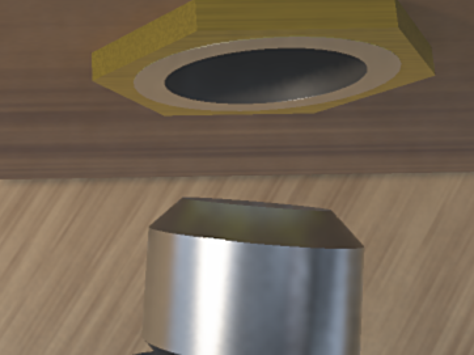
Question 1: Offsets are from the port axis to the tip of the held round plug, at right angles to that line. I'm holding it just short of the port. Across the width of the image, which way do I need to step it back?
To the right.

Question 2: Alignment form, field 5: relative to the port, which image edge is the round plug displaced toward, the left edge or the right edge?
Left edge

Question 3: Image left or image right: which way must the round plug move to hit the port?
Image right

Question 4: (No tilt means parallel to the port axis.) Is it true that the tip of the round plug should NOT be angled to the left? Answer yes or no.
no

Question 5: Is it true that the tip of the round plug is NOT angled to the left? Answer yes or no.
yes

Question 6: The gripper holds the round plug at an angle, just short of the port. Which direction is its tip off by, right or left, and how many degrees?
Right, 8 degrees

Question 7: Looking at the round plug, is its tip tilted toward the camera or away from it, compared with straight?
toward

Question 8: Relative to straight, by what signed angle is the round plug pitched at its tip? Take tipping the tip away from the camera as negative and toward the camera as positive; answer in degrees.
+10°

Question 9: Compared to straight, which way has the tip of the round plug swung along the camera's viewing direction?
Toward the camera

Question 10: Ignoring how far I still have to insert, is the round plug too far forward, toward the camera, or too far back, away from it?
It's too far forward.
